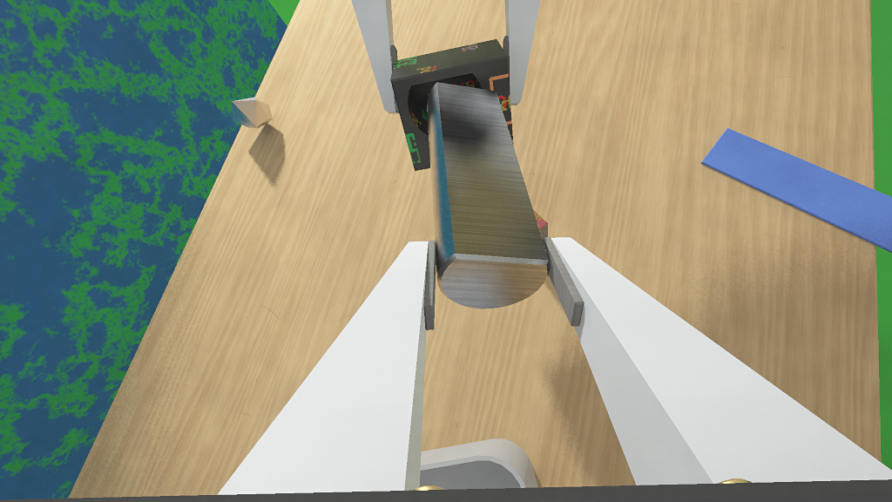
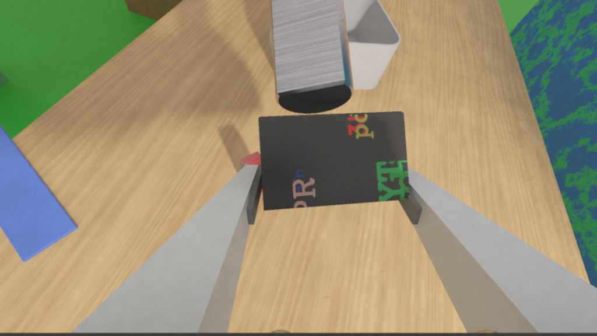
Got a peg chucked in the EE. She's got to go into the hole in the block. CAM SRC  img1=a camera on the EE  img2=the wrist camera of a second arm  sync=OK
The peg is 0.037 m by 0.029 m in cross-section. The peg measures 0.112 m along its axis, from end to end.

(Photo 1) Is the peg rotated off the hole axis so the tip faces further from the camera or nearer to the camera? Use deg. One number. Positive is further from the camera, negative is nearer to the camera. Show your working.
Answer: If it were straight, the peg would be seen about 20° from end-on
It's seen about 29° from end-on
Its rear end leans 29 - 20 = 9° further from the camera, so its tip points nearer to the camera
Answer: -9
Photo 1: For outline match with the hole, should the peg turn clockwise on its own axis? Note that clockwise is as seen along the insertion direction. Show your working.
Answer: Across its tip, its midline runs from (429, 100) to (494, 109)
Matched to the hole, that would run from (429, 111) to (495, 98)
So it's rolled about 20° clockwise
Answer: no
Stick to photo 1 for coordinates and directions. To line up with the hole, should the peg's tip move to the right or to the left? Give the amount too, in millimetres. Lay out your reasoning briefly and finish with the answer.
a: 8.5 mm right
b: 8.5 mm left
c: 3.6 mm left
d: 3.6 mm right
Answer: Tip at (462, 105), hole at (445, 103)
Gap along the axis ≈ 10.9 mm
Pushed straight in, it lands at (460, 98)
Its miss has a component of 15.7 px to the right
Scale that way ≈ 1.85 px/mm
Offset = 15.7 / 1.85 = 8.5 mm
Answer: b
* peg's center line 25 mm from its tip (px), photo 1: (467, 132)
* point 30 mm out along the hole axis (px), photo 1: (448, 125)
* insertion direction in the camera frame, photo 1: [-0.04, -0.65, 0.76]
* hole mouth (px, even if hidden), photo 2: (333, 121)
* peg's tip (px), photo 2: (314, 99)
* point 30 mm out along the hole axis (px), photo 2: (329, 60)
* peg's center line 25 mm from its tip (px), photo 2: (310, 51)
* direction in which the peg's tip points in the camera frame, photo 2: [0.07, 0.98, -0.18]
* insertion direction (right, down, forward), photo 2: [0.06, 1.00, -0.03]
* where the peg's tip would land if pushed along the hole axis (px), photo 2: (316, 122)
